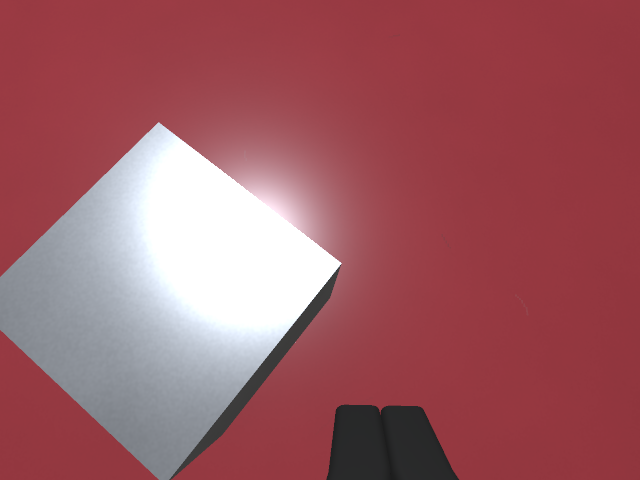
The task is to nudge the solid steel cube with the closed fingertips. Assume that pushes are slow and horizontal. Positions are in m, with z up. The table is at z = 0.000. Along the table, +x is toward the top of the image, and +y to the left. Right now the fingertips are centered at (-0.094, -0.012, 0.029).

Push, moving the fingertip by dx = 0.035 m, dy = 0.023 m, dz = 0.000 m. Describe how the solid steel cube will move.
It slides, and turns counterclockwise by about 25° (seen from above).

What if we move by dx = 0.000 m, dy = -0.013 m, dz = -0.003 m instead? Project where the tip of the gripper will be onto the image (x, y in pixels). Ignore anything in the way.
(431, 419)
